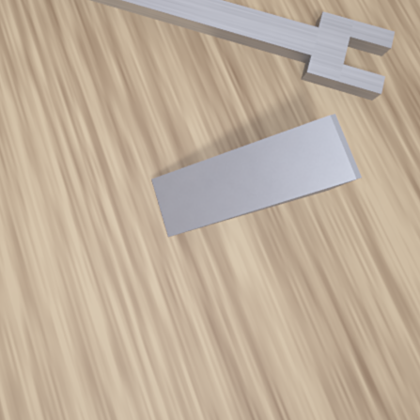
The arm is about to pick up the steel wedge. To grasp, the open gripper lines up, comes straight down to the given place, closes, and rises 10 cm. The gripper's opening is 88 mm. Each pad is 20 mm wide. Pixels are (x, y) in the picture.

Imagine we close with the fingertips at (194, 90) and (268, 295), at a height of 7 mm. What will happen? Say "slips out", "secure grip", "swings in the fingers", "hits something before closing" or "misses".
secure grip
